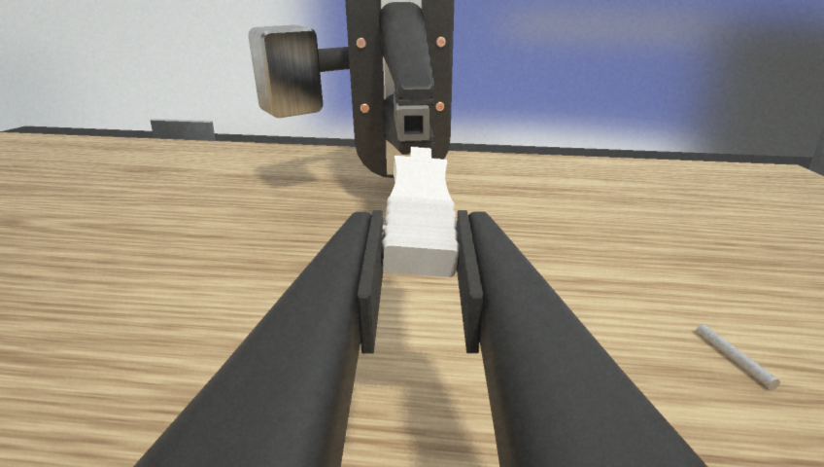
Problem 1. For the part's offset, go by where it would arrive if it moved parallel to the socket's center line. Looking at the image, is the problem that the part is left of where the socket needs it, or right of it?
It's left of it.
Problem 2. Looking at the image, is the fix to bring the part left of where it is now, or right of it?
The fix is to bring it right.
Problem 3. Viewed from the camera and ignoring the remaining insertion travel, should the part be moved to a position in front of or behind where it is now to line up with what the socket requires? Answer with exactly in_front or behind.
in_front
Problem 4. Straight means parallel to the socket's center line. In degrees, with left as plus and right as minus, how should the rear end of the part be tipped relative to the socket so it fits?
-5.4°
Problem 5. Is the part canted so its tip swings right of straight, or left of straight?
Right
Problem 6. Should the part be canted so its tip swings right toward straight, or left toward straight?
Left
